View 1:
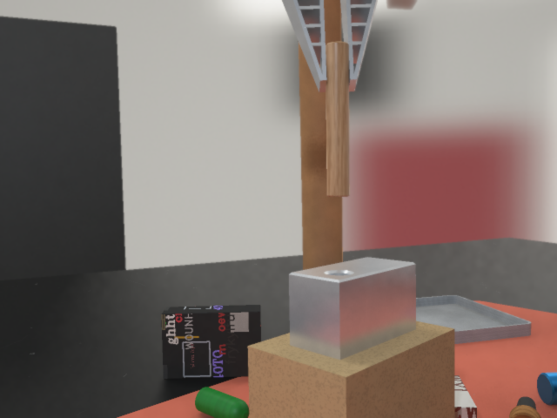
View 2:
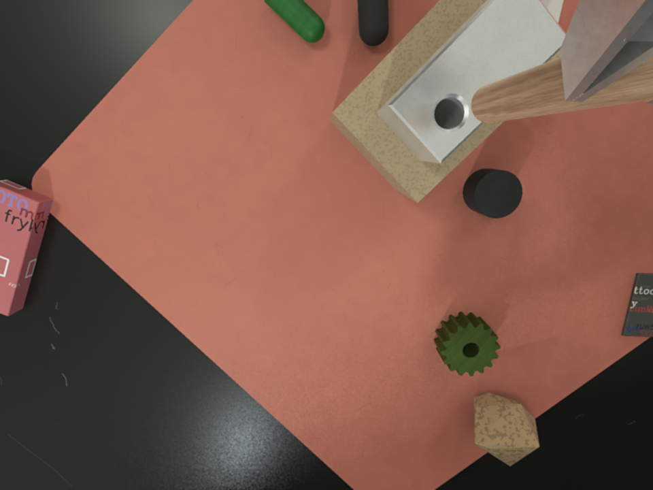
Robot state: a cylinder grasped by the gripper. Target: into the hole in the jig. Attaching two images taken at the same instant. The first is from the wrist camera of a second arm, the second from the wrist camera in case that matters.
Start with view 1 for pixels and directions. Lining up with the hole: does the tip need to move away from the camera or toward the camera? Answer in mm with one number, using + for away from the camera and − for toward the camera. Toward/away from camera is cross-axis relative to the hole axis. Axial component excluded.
0
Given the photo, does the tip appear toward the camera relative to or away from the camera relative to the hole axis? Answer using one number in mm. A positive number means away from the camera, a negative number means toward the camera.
0
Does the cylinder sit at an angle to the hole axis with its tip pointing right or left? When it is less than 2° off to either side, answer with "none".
none
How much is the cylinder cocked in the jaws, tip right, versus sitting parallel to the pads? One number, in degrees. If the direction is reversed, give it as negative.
0
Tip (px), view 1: (338, 196)
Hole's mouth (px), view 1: (339, 272)
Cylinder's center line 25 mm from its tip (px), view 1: (337, 150)
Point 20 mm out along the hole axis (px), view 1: (338, 236)
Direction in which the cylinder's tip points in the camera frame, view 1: [0.02, 1.00, 0.07]
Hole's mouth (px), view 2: (450, 113)
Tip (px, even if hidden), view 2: (488, 103)
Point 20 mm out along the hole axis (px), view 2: (465, 109)
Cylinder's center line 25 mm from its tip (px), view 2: (524, 94)
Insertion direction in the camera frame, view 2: [-0.01, -0.25, 0.97]
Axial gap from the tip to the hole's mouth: 42 mm
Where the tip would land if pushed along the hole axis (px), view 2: (450, 113)
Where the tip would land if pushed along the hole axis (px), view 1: (339, 272)
